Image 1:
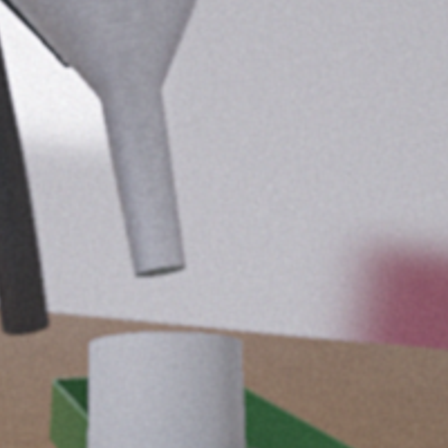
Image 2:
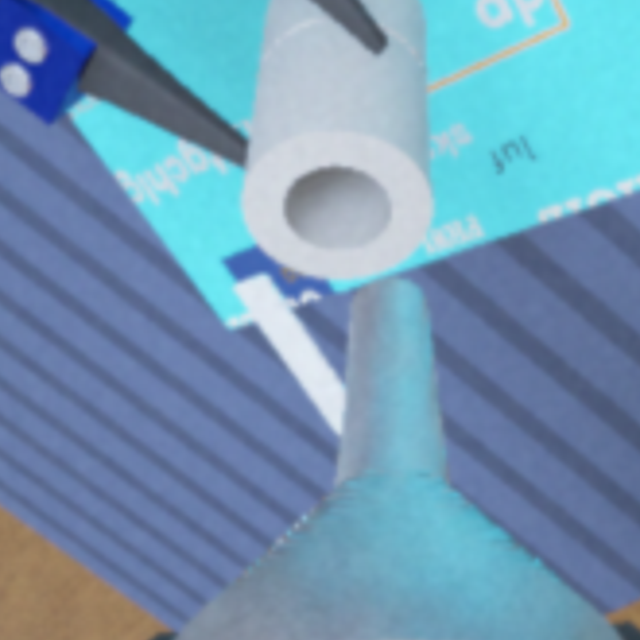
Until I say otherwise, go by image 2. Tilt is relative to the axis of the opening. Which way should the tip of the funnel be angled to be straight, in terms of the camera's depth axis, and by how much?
Toward the camera, 10.2°
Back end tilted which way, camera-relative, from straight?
Toward the camera.
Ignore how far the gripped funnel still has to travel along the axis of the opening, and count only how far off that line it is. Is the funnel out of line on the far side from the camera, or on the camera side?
On the far side from the camera, 4.2 mm.
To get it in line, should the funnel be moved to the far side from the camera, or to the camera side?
To the camera side, 4.2 mm.
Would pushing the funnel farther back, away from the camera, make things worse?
Yes
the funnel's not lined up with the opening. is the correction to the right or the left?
to the left
